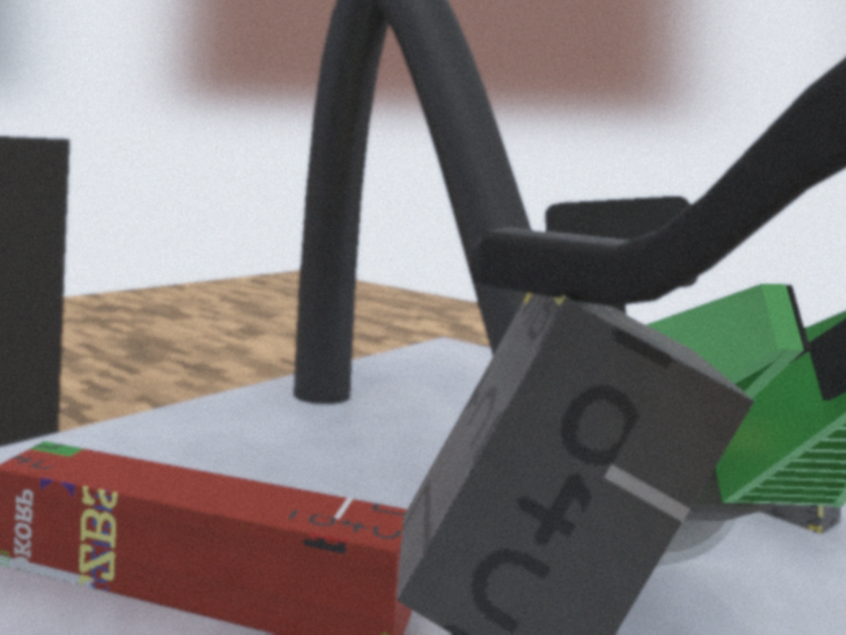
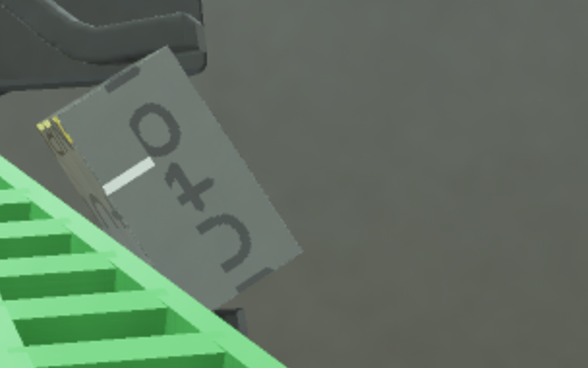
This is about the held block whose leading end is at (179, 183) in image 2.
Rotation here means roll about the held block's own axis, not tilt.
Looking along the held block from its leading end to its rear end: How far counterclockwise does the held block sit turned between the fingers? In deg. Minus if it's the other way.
+26
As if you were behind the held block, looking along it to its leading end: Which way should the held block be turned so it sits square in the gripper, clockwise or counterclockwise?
Counterclockwise
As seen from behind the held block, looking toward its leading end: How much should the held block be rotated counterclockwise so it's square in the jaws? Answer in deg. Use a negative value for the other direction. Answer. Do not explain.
+26
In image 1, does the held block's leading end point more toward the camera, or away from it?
Away
